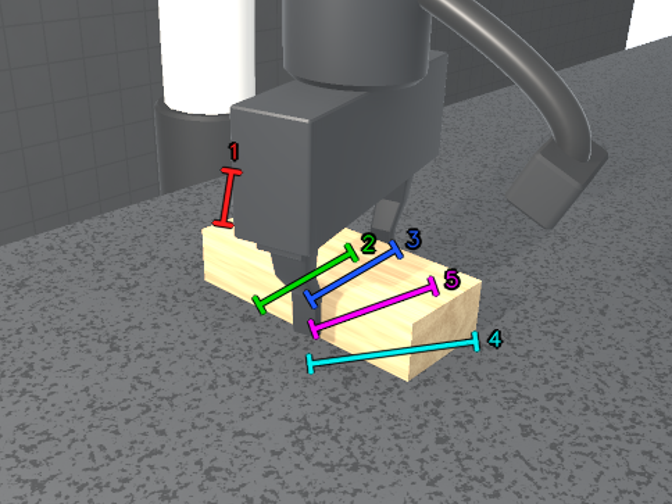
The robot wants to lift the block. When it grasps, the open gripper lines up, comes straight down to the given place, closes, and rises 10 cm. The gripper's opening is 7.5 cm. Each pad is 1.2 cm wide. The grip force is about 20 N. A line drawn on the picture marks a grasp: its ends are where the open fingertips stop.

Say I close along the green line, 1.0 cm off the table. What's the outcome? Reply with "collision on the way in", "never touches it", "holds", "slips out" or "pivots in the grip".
holds
